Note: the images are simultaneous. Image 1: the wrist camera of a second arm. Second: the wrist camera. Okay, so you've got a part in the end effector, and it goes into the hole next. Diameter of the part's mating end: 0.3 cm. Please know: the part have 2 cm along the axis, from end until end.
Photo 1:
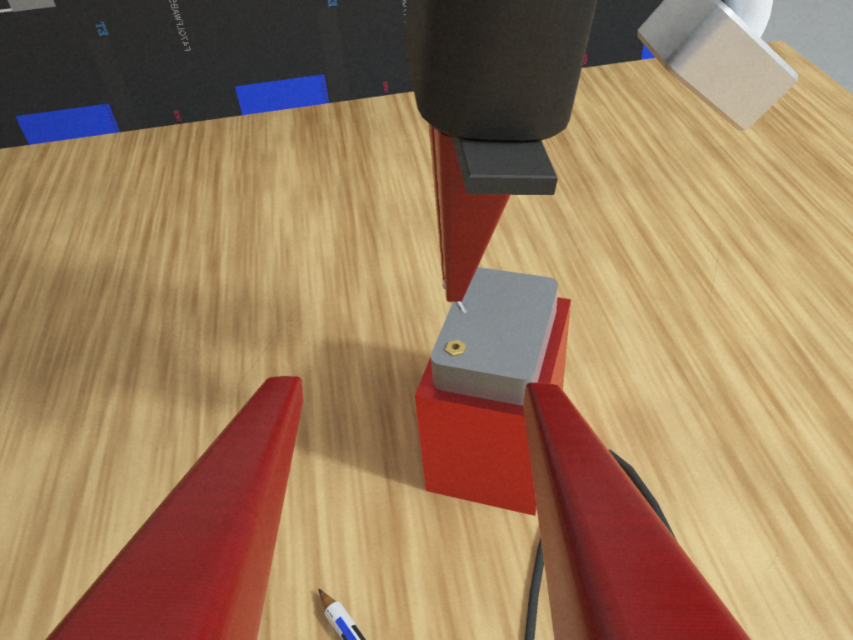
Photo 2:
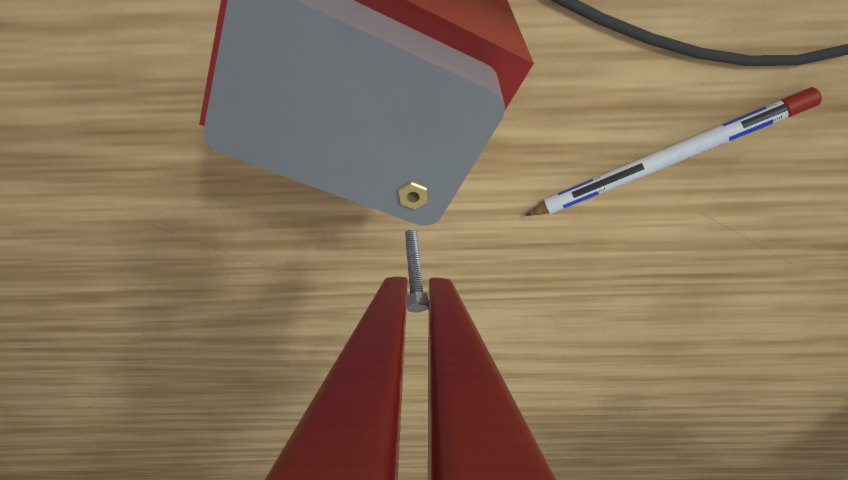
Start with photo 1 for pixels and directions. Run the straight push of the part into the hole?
Not yet. Tilt the part's rear end 17° right and 9° away from the camera, pivoting on its leading end. Shift the part 4.3 mm left. Then push it straight in.
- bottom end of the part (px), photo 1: (464,311)
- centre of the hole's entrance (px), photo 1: (455,346)
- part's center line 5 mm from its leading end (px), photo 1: (460,304)
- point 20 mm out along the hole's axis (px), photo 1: (453,312)
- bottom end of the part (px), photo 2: (410,232)
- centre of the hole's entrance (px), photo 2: (413,197)
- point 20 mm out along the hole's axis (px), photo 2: (410,245)
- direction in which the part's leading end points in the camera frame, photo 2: [-0.10, -0.85, 0.51]
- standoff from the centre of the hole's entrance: 19.9 mm
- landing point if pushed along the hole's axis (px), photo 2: (413,184)
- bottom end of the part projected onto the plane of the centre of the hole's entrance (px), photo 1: (465,345)
